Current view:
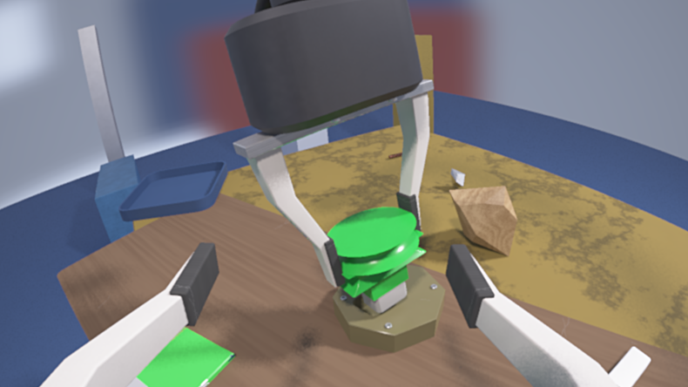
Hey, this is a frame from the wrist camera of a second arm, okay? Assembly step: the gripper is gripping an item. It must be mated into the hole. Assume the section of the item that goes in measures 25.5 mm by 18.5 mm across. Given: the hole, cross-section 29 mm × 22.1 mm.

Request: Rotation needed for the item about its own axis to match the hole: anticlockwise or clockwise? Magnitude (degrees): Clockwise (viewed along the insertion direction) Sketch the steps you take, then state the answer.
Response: Across its bottom, its midline runs from (371, 308) to (399, 289)
Matched to the hole, that would run from (373, 309) to (397, 288)
So it's rolled about 11° clockwise
Answer: 11° anticlockwise
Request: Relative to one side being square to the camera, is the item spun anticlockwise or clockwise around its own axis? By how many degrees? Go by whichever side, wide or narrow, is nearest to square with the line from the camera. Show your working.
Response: Across its bottom, its midline runs from (371, 308) to (399, 289)
Square to the camera, that would run from (367, 302) to (403, 294)
So it's rolled about 31° anticlockwise
Answer: 31° anticlockwise
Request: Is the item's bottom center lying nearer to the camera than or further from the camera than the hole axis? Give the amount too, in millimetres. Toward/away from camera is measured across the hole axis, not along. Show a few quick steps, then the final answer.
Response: Bottom at (385, 298), hole at (376, 298)
Gap along the axis ≈ 4.5 mm
Pushed straight in, it lands at (385, 303)
Its miss has a component of 5.2 px nearer to the camera
Scale that way ≈ 0.97 px/mm
Offset = 5.2 / 0.97 = 5.4 mm
Answer: 5.4 mm nearer
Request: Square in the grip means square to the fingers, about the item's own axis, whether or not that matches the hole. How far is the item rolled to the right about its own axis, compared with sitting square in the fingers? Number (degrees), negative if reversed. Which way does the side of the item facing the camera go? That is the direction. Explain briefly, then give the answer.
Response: Across its bottom, its midline runs from (371, 308) to (399, 289)
Square in the fingers, that would run from (371, 308) to (399, 289)
So it's rolled about 0°
Answer: 0
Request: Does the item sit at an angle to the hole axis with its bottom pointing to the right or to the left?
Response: right
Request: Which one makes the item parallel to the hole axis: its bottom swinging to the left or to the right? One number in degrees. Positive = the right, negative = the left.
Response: -9
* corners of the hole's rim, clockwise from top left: (350, 302), (378, 282), (402, 294), (374, 317)
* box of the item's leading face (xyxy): [363, 284, 407, 314]
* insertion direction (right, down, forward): [0.09, 0.87, 0.48]
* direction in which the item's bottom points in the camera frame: [0.24, 0.86, 0.46]
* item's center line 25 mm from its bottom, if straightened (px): (385, 268)
